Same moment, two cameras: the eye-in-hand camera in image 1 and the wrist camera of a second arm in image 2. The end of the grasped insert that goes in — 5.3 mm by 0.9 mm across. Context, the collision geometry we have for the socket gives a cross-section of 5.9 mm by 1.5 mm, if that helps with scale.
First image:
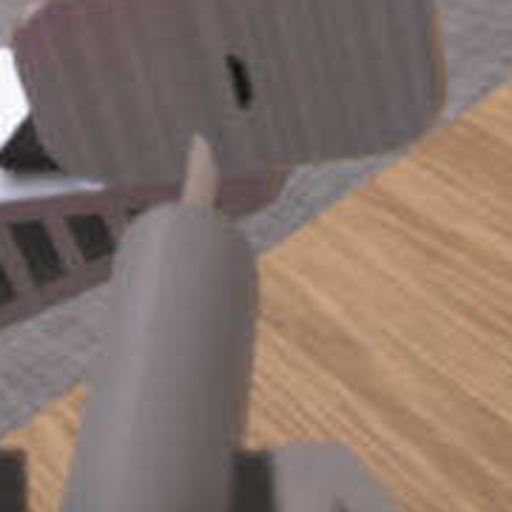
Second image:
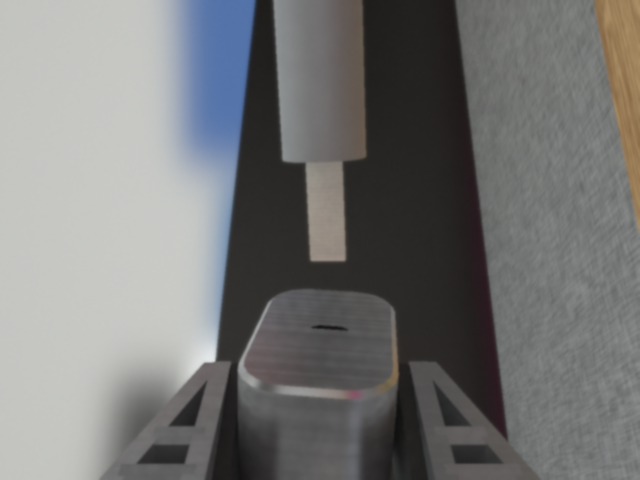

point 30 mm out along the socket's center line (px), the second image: (337, 136)
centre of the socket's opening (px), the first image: (240, 81)

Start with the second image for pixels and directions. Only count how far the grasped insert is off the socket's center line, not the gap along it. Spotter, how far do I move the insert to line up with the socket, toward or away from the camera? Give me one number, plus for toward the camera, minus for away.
-1.7 mm
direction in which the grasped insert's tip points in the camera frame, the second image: [0.04, 0.97, 0.24]

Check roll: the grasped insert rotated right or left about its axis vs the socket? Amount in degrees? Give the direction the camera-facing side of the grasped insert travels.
0°
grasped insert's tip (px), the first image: (207, 159)

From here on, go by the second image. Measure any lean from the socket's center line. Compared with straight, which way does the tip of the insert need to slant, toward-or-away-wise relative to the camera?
Away from the camera

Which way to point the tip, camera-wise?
Away from the camera.
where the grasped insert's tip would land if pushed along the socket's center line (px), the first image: (220, 78)
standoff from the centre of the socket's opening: 11.7 mm

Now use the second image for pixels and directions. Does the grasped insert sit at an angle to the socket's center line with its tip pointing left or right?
right

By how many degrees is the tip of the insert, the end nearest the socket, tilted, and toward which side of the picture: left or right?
4° to the right
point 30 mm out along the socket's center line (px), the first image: (207, 313)
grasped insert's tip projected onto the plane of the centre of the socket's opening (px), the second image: (325, 331)
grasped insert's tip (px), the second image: (328, 260)
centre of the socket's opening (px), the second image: (329, 327)
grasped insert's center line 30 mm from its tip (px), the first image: (168, 401)
